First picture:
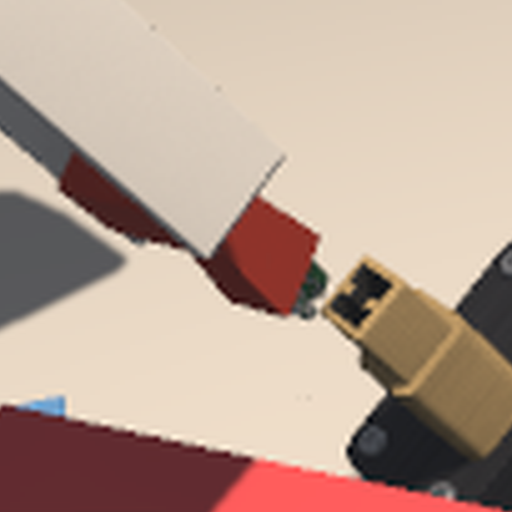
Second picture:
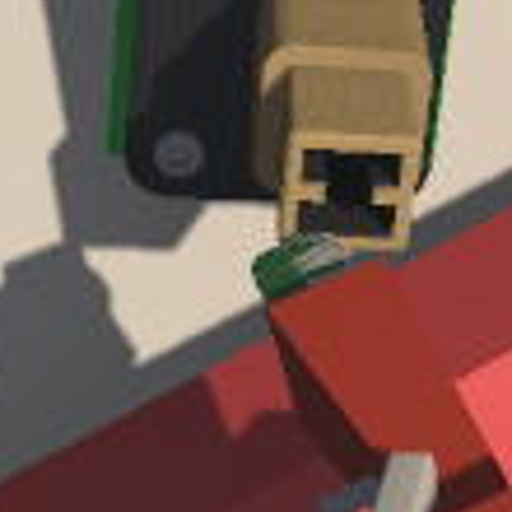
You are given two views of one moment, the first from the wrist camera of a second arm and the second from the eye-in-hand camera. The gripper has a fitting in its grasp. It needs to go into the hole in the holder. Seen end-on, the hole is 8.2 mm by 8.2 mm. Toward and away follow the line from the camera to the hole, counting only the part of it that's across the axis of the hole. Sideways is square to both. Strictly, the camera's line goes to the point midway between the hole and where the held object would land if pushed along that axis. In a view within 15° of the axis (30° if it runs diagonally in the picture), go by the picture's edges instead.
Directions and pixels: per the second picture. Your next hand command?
Swing the fitting's rear end 19 deg left and 4 deg closer to the camera, pivoting on its tip. Turn it 19 deg clockwise, as seen from its rear end. Shift the fitting 5.6 mm right and 4.5 mm closer to the camera. Then guide it straight in.
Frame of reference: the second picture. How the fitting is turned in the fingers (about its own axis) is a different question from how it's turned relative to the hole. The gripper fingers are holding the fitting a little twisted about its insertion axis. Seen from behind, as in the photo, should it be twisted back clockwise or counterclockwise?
Clockwise
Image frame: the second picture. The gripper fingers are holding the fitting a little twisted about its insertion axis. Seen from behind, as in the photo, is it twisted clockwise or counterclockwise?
Counterclockwise
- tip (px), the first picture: [309, 300]
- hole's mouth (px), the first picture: [359, 295]
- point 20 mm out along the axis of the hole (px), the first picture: [281, 222]
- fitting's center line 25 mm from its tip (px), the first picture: [239, 237]
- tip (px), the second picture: [286, 262]
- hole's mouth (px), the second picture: [348, 194]
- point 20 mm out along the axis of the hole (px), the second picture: [358, 317]
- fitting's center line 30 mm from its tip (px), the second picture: [424, 463]
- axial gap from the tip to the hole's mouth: 3.0 mm
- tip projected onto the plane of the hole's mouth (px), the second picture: [285, 244]
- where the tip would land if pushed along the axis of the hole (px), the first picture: [320, 310]
